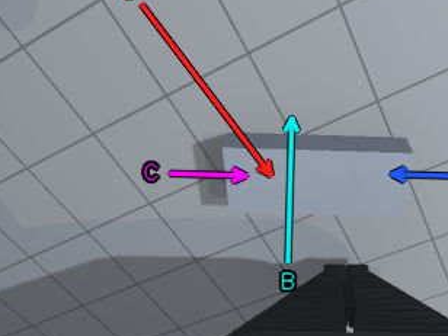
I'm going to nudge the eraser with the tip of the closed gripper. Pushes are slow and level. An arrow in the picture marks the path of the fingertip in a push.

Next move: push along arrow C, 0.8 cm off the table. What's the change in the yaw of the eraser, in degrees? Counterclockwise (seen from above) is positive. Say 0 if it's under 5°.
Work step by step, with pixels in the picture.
The push goes from (170, 173) to (245, 175).
In the picture, it goes mostly right.
The center of mass is at (317, 175).
The push's line passes through the center of mass.
Pushing right, through the center of mass, slides it with almost no turn.
Answer: 0
